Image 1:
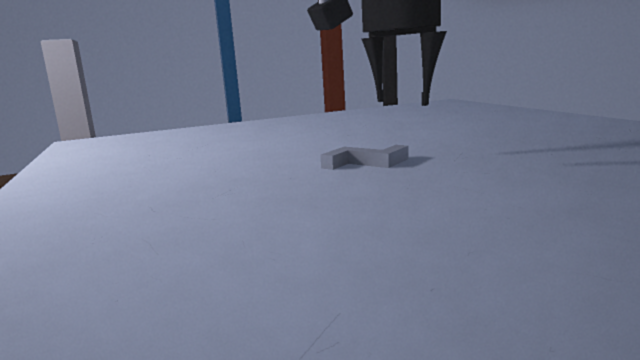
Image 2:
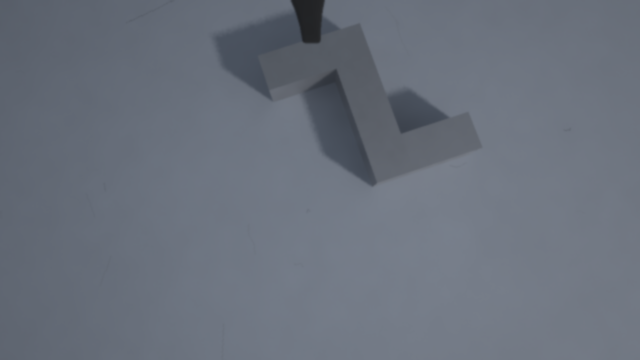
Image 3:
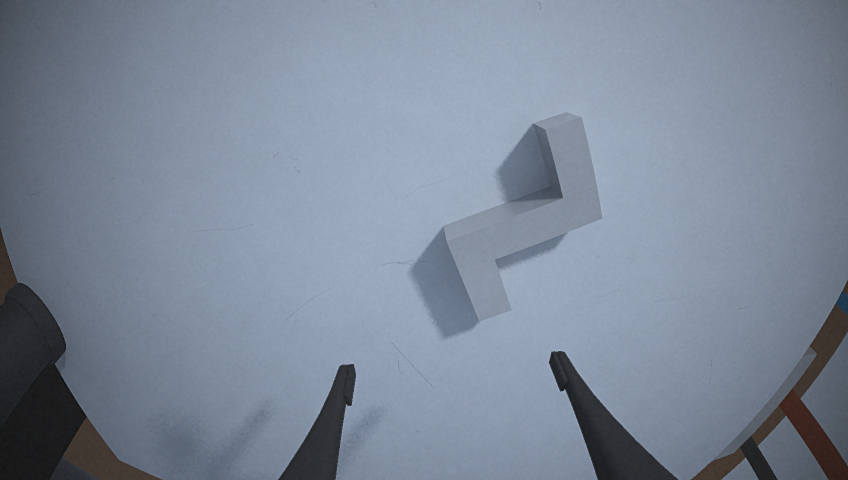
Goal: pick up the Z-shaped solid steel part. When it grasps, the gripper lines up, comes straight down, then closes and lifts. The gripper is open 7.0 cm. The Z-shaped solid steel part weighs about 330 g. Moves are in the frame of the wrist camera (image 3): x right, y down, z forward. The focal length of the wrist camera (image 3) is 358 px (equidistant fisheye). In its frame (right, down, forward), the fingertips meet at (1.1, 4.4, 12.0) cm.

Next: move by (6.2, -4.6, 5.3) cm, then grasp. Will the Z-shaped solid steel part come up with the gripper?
No.

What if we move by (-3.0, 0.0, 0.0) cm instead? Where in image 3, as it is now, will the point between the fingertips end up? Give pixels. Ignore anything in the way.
(368, 365)

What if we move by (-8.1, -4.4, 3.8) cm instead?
(274, 239)

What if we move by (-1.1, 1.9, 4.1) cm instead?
(424, 374)

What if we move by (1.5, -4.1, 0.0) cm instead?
(499, 248)

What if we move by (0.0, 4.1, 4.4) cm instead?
(445, 410)

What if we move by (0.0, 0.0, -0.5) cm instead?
(455, 369)

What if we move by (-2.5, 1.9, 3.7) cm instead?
(393, 376)
